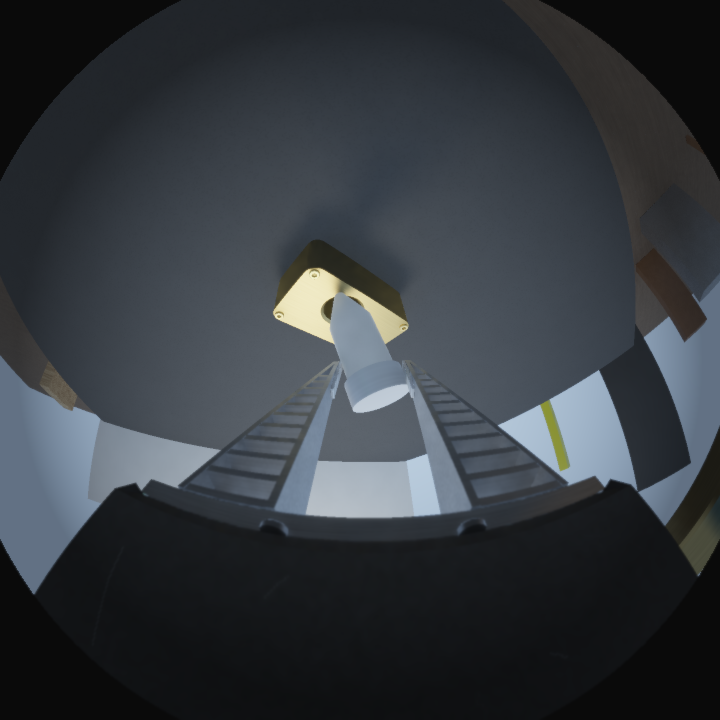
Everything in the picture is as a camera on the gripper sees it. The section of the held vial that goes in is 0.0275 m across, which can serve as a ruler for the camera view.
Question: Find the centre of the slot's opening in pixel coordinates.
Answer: x=342, y=311
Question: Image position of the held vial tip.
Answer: x=339, y=296
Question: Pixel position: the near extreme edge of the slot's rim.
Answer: x=341, y=297
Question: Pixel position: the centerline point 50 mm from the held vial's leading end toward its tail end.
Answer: x=365, y=358
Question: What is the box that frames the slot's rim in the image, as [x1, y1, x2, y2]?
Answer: [323, 297, 361, 324]
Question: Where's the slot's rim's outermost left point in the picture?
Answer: x=323, y=313
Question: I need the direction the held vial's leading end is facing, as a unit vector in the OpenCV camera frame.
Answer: [-0.34, -0.84, 0.43]
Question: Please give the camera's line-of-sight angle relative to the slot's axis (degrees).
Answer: 46°
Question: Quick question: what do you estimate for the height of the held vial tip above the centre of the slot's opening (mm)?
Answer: 2.4 mm
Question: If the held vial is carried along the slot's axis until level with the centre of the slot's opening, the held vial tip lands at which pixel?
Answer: x=339, y=293
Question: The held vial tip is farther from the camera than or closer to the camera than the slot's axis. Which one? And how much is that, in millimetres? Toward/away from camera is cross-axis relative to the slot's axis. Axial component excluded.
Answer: Closer, 17.9 mm
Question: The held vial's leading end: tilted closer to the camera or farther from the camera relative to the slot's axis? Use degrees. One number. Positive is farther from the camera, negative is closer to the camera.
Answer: -5
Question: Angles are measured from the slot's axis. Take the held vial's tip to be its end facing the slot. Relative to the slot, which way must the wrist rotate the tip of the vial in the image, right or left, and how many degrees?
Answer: Right, 15 degrees
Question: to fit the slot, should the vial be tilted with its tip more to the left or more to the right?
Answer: right
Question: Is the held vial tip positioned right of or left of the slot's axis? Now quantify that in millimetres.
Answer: Left, 1.7 mm
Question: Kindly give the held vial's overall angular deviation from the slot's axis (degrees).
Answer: 15°
